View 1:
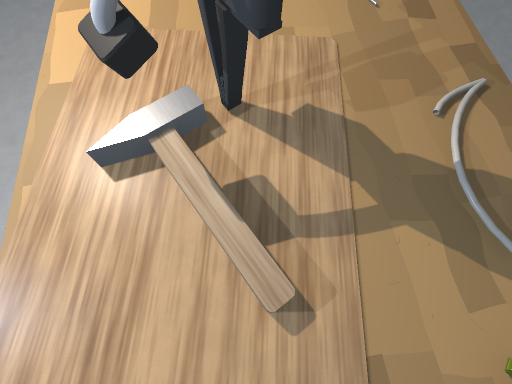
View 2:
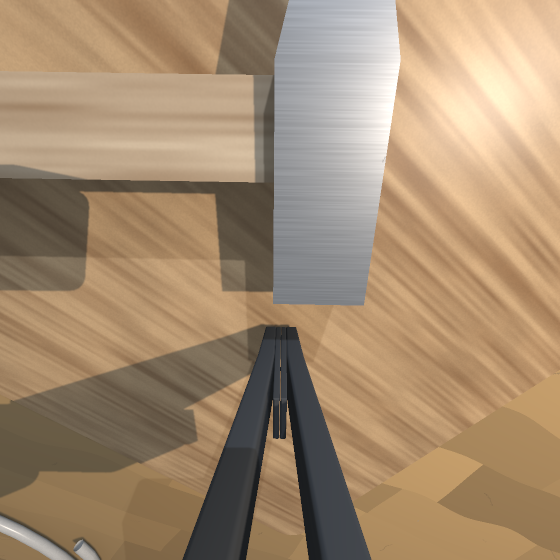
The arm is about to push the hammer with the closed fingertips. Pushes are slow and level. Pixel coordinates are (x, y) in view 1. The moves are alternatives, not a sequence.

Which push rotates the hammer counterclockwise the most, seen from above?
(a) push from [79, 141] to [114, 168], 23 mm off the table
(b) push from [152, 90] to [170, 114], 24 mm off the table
(a)

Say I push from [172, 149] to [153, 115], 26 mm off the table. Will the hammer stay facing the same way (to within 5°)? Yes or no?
Yes

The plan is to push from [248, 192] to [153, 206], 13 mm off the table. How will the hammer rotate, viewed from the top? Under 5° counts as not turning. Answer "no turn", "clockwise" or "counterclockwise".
clockwise
